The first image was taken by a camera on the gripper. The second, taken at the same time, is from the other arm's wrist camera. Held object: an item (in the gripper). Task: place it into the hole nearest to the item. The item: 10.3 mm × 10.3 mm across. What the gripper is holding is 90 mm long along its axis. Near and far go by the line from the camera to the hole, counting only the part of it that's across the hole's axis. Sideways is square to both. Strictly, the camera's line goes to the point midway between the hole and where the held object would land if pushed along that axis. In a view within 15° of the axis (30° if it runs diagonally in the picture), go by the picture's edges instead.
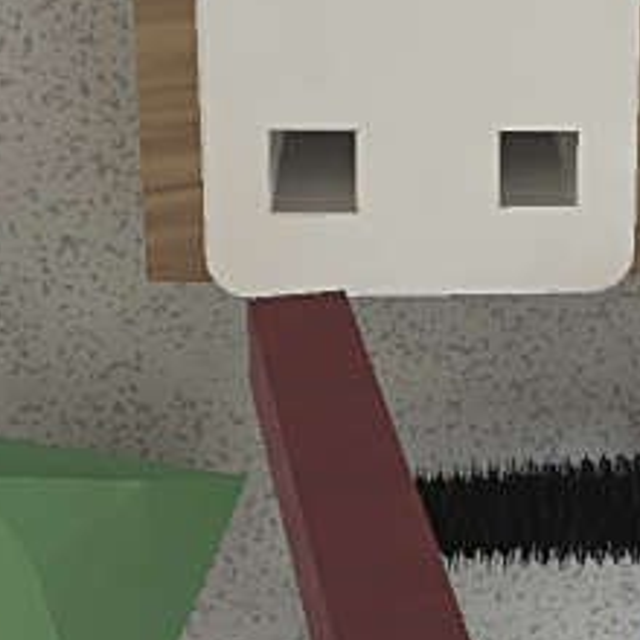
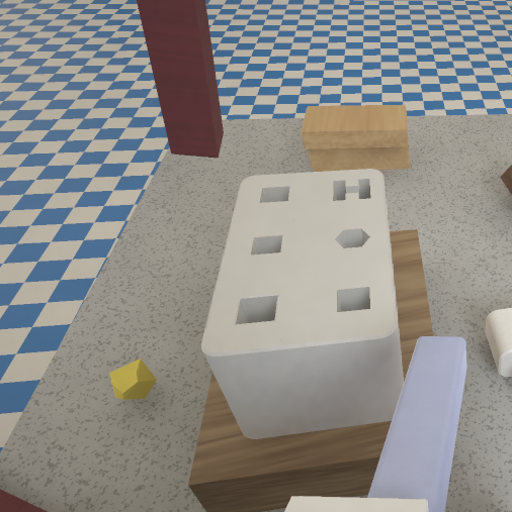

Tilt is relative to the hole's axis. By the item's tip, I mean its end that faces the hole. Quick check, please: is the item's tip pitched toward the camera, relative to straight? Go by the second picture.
No
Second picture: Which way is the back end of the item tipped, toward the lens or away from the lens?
Toward the lens
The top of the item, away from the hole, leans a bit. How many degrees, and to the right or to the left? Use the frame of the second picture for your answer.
7.3° to the right
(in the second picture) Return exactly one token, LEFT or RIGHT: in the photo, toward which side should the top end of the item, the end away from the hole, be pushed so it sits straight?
LEFT
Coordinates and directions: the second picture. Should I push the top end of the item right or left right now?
Left
